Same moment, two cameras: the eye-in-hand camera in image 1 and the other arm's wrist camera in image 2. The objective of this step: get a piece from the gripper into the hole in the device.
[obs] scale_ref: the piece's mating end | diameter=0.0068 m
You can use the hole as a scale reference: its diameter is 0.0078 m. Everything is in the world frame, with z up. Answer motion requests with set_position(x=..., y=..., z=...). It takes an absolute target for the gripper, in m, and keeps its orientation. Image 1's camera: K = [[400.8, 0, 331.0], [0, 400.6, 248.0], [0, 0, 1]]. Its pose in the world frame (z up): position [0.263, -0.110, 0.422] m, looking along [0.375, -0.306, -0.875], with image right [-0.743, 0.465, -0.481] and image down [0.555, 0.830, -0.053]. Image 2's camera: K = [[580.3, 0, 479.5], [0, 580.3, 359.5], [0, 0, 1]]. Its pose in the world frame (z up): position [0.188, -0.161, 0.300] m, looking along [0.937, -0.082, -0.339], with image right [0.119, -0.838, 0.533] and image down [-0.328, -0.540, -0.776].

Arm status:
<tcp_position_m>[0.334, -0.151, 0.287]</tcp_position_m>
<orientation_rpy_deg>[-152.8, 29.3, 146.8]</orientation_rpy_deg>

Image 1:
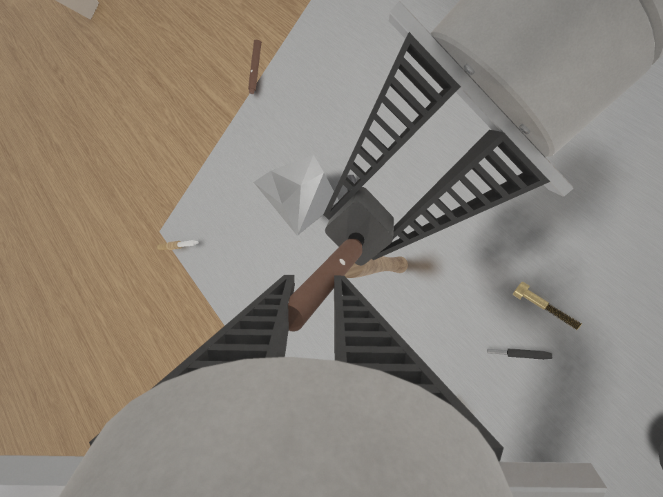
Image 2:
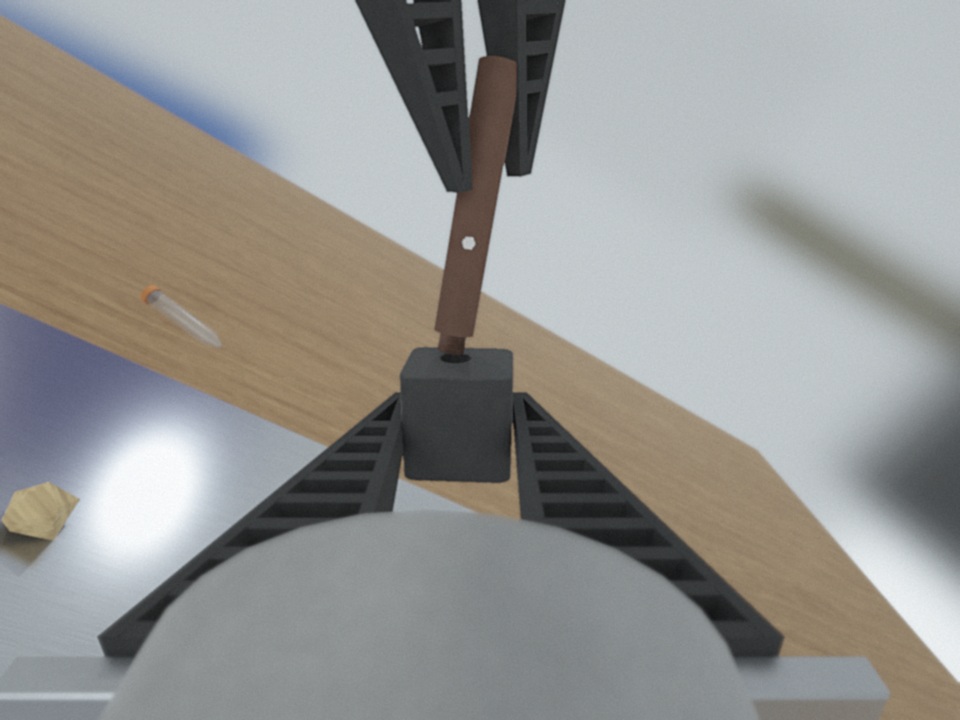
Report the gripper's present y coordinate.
-0.151 m
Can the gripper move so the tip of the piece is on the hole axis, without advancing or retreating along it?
set_position(x=0.332, y=-0.152, z=0.288)
